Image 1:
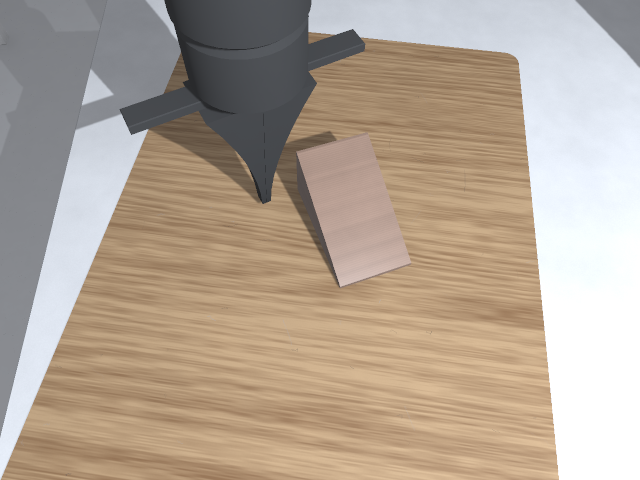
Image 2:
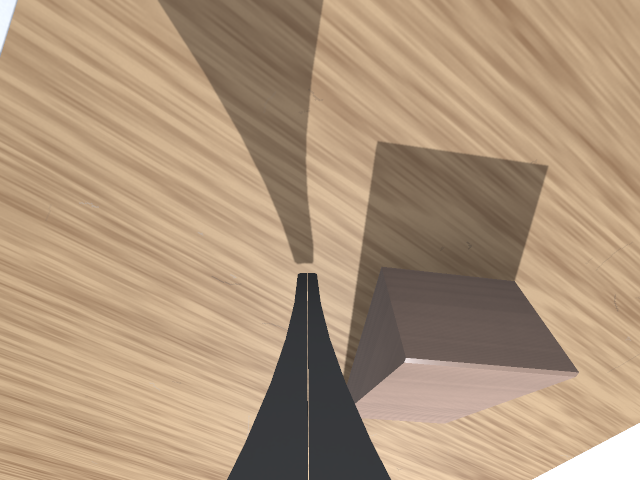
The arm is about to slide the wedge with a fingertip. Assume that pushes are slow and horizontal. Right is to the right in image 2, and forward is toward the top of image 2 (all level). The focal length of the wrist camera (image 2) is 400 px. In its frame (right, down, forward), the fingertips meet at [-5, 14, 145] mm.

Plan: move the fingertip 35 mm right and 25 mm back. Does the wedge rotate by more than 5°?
No
